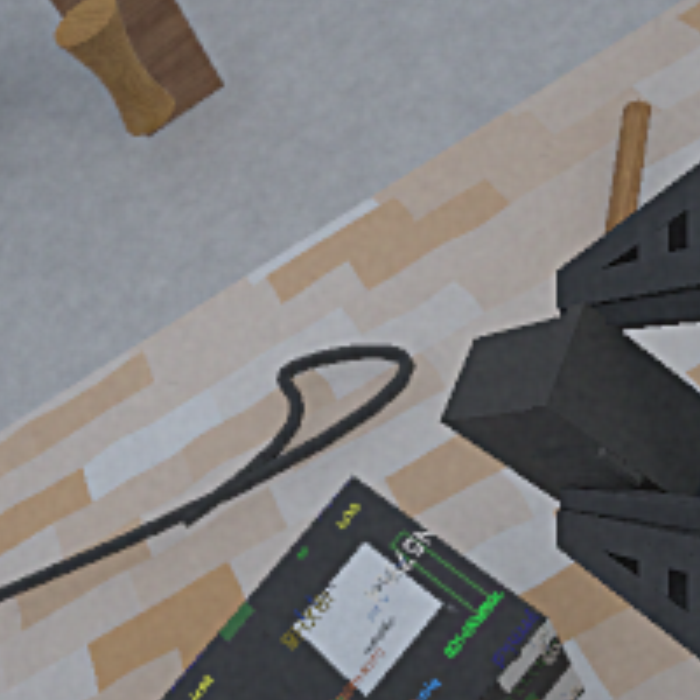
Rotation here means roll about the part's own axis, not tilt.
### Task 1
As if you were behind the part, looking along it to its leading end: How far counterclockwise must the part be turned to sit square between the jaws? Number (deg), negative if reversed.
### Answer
30.5
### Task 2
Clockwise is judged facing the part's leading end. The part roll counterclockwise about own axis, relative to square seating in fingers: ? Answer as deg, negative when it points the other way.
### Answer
30.5
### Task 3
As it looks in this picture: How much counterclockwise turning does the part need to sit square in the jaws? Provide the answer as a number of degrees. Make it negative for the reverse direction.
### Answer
30.5
